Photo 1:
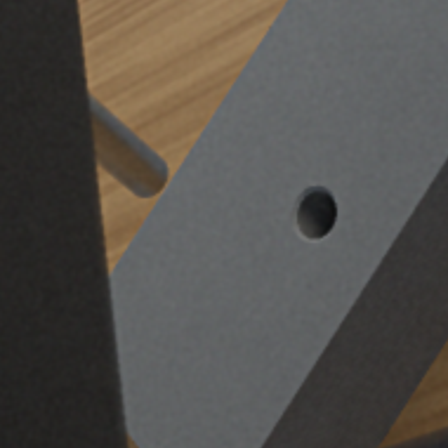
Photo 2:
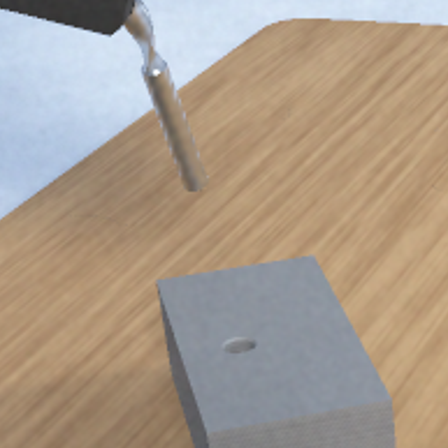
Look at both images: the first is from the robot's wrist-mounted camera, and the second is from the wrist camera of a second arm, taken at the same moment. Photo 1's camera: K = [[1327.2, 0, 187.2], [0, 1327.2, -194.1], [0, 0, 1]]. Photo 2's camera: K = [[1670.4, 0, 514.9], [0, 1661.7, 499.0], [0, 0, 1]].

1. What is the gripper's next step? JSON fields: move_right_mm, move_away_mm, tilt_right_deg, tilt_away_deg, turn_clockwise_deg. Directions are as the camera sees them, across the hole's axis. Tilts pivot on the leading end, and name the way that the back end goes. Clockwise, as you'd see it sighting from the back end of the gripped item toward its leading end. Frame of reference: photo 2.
{"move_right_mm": 3.6, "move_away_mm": -1.5, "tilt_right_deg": 9, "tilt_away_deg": 15, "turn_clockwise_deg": 0}
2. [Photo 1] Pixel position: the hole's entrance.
[314, 214]
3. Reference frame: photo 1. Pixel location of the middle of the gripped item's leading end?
[149, 177]
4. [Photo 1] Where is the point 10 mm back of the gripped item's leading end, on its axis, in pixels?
[111, 144]
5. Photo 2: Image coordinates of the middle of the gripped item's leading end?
[196, 185]
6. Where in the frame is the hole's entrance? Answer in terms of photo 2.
[239, 345]
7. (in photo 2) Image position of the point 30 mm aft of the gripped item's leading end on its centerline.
[146, 47]
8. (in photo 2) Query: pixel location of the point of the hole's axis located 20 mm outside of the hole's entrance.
[225, 250]
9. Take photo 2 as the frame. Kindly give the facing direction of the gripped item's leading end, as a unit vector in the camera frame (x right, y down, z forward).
[0.14, 0.65, 0.75]
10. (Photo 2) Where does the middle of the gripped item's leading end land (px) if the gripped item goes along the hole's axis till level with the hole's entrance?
[220, 343]
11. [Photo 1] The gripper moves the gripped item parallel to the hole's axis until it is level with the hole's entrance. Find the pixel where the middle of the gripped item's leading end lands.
[323, 243]
